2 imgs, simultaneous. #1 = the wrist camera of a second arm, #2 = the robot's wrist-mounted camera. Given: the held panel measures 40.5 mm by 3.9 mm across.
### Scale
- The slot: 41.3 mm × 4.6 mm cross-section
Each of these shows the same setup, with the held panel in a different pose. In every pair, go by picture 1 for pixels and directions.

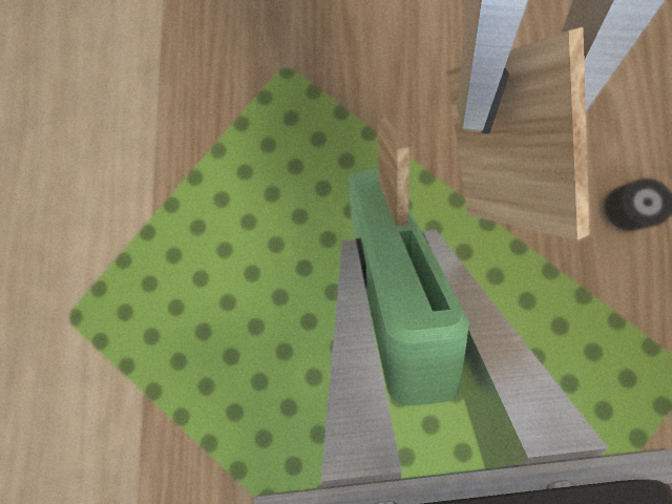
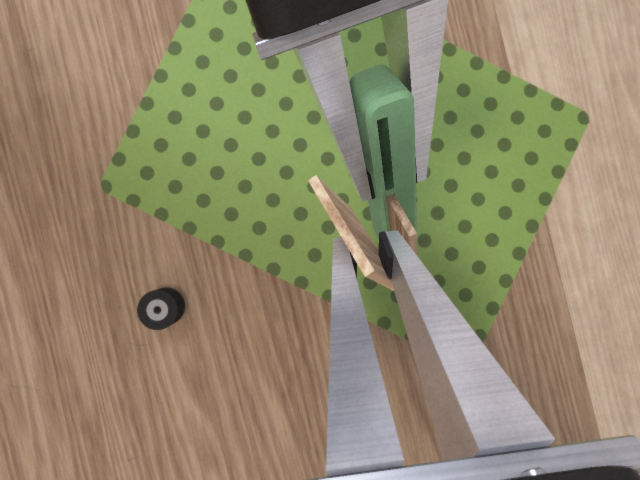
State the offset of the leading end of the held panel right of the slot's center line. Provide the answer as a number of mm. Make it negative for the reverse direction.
25.6

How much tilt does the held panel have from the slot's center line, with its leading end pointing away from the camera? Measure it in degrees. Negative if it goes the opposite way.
-8.4

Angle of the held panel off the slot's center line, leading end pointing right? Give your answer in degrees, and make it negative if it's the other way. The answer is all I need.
13.3
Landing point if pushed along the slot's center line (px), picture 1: (513, 249)

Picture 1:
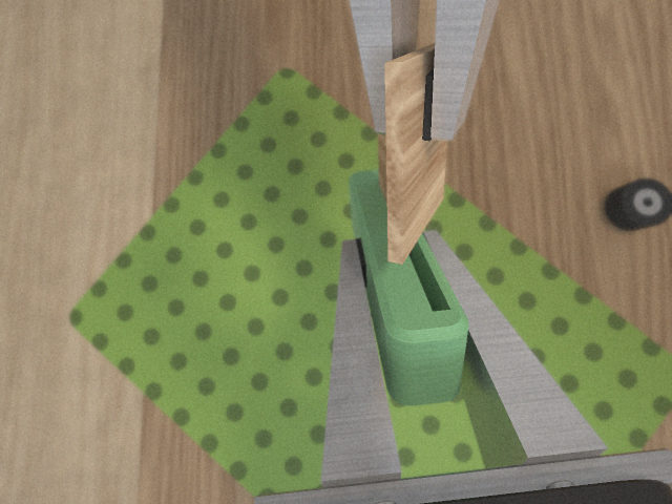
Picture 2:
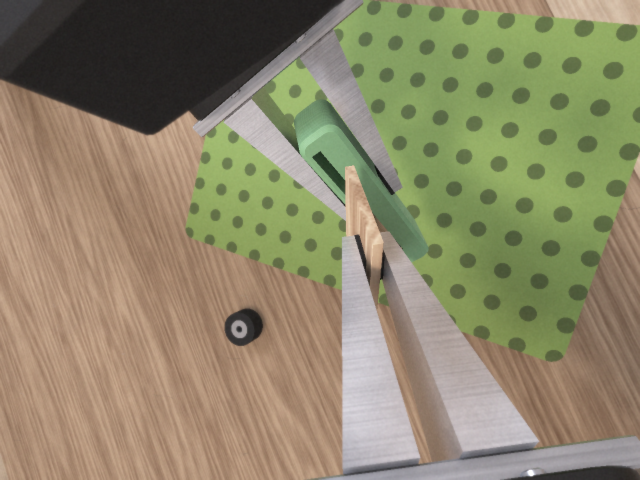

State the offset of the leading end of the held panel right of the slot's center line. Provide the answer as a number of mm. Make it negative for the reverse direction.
-0.9

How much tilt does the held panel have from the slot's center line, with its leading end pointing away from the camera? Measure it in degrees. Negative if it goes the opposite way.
0.0

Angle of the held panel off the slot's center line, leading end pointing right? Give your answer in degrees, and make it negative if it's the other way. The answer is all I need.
0.0
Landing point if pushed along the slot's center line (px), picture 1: (418, 256)

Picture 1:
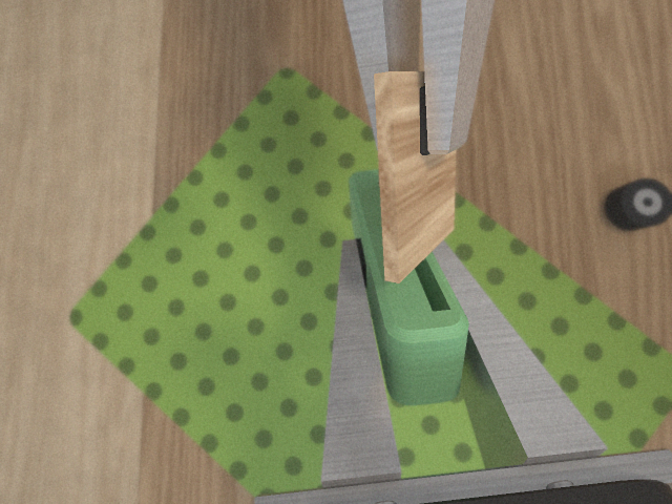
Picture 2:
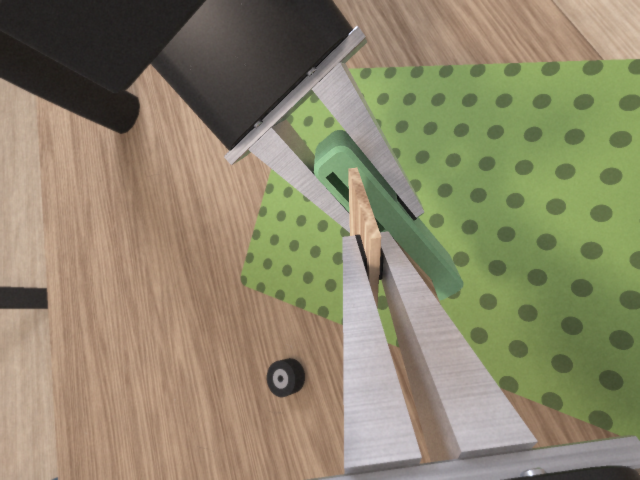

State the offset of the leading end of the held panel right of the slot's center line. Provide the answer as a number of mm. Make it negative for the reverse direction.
0.8

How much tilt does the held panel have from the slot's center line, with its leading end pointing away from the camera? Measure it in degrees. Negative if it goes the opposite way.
-10.0

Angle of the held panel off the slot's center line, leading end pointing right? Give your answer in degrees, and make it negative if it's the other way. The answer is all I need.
2.7
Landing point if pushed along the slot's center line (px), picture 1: (423, 271)
